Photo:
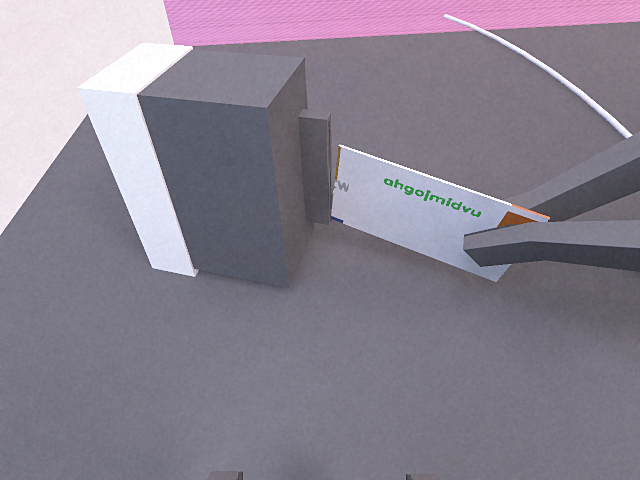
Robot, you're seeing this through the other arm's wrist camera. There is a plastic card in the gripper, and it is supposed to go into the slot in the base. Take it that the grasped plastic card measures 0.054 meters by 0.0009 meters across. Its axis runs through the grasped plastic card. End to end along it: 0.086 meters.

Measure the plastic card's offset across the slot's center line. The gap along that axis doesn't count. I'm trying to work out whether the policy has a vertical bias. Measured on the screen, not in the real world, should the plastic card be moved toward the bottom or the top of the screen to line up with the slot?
Top
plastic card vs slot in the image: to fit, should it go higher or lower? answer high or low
high
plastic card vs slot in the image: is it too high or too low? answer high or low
low
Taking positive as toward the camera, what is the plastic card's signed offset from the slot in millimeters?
+5.6 mm
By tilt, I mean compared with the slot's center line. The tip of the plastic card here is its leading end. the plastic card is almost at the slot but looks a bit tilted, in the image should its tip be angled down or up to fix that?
its tip should be angled down.
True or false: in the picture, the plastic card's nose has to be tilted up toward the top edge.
False
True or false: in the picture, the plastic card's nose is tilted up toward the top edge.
True
